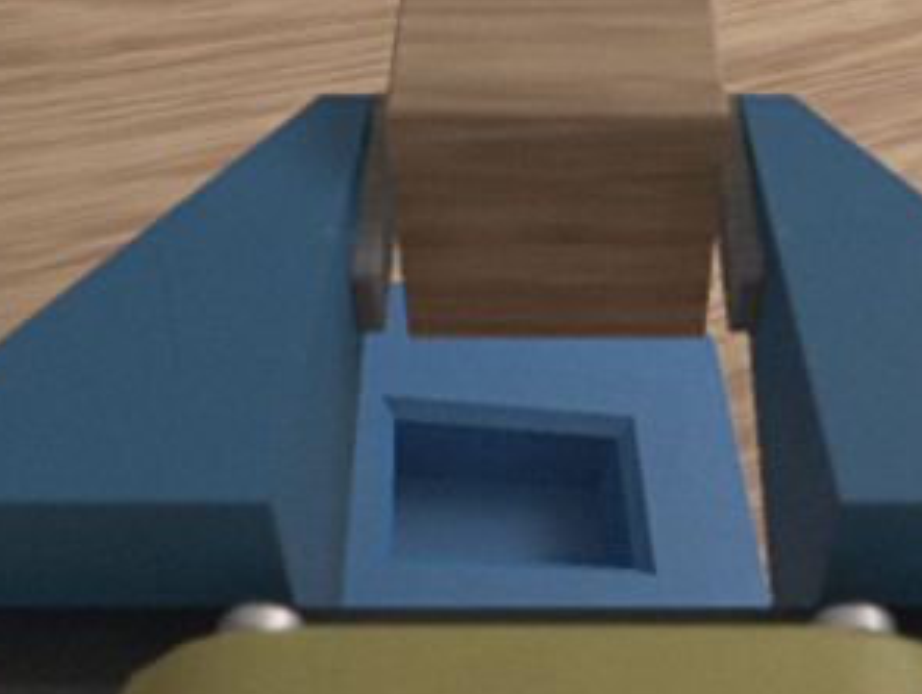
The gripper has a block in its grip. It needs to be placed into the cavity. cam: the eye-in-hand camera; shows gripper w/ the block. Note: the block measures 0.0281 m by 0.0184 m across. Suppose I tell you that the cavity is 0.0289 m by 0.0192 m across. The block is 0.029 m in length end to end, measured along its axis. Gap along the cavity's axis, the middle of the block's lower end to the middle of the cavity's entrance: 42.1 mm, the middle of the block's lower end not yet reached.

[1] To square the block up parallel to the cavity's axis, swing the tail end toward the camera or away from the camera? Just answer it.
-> away
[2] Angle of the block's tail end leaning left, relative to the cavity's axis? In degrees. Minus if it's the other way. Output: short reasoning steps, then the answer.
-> Bottom at (556, 268)
20 mm back along its center line: (556, 119)
If it were straight, that would be at (603, 115)
The difference has a component of 43.2 px left
At about 11.03 px/mm, that's 43.2 / 11.03 = 3.9 mm
Its tail end leans asin(3.9 / 20) = 11° that way, so its bottom points right
=> 11
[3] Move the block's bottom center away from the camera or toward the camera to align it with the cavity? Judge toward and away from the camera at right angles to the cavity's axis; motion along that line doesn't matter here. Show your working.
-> Bottom at (556, 268), cavity at (514, 482)
Gap along the axis ≈ 42.1 mm
Pushed straight in, it lands at (479, 518)
Its miss has a component of 44.8 px toward the camera
Scale that way ≈ 6.95 px/mm
Offset = 44.8 / 6.95 = 6.4 mm
=> away
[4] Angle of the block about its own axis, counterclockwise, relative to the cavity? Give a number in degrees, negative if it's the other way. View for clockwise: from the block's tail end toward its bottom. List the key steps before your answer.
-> Across its bottom, its midline runs from (415, 268) to (697, 268)
Matched to the cavity, that would run from (415, 275) to (696, 261)
So it's rolled about 4° clockwise
=> -4
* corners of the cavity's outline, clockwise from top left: (396, 409), (620, 427), (638, 559), (393, 544)
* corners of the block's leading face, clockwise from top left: (422, 202), (690, 202), (704, 341), (408, 341)
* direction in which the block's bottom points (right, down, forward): [0.00, 0.75, 0.66]
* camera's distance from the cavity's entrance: 17.7 cm
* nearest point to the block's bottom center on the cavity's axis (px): (594, 234)
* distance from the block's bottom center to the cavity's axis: 7.0 mm
